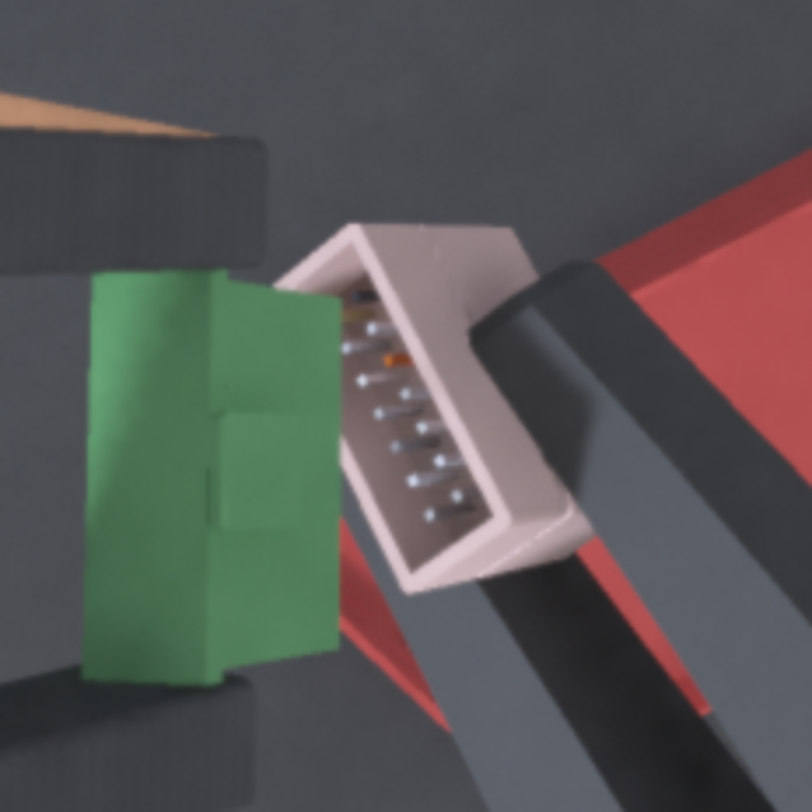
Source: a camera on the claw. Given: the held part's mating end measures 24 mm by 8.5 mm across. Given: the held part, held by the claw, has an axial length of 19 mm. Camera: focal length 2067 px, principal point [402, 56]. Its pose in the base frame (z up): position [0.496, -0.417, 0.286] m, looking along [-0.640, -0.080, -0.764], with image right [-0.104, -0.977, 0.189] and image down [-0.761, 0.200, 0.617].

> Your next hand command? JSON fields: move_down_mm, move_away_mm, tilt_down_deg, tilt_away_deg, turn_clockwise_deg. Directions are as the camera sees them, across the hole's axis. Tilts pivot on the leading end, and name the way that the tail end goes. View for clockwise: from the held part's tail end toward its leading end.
{"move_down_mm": -4.0, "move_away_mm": 3.0, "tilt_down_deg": 4, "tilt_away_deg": 10, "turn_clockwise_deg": -30}

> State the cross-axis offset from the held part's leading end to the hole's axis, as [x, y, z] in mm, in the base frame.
[1.4, 1.9, -4.4]

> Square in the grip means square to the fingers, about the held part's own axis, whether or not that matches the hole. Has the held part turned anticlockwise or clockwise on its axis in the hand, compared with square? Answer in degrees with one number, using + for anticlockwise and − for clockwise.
4

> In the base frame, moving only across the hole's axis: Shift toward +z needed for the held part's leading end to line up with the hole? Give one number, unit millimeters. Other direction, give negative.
-4.4

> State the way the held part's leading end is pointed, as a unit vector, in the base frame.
[-0.74, -0.46, -0.49]

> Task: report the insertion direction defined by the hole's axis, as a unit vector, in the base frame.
[-0.64, -0.61, -0.47]
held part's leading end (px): [289, 470]
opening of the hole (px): [380, 404]
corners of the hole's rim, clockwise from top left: [276, 301], [352, 240], [494, 516], [410, 574]
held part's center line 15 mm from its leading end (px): [176, 471]
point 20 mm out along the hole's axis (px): [216, 420]
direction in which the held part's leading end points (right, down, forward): [0.43, 0.18, 0.88]
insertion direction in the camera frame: [0.57, 0.08, 0.82]
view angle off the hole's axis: 36°
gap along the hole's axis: 16.1 mm
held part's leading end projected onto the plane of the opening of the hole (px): [417, 453]
